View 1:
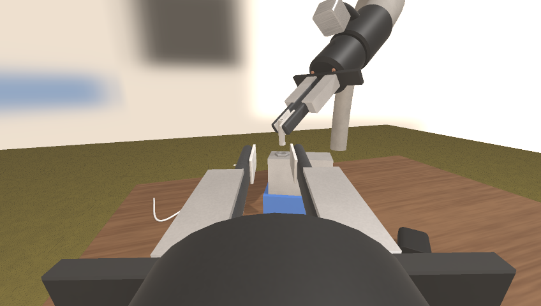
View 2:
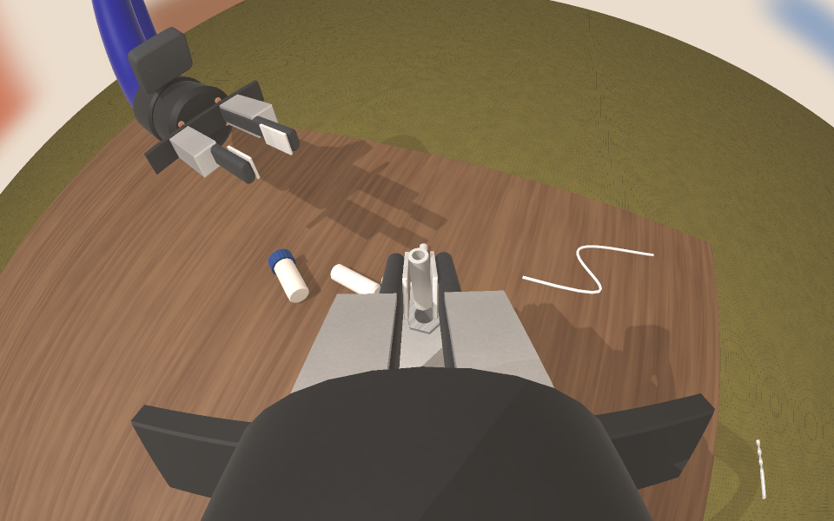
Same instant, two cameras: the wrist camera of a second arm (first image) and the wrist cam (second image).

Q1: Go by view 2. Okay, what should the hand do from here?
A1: Swing the held spacer's rear end 6° towards the camera, pivoting on its tip. Then slide it straight in.
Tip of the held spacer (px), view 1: (282, 144)
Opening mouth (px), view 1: (282, 153)
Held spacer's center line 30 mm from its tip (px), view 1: (281, 120)
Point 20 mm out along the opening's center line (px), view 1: (282, 137)
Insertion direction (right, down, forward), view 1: [0.01, 0.96, 0.28]
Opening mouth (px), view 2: (424, 314)
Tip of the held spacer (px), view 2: (423, 302)
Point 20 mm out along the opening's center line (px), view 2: (423, 292)
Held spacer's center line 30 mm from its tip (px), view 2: (418, 257)
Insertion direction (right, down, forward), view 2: [0.04, 0.56, 0.83]
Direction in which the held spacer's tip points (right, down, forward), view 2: [0.07, 0.64, 0.76]
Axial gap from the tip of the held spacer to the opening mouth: 10.8 mm
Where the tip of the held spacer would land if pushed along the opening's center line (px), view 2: (423, 314)
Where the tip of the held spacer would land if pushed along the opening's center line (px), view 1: (282, 153)
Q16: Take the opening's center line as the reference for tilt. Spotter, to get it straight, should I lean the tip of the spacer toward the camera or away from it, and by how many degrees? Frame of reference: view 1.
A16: Toward the camera, 5°
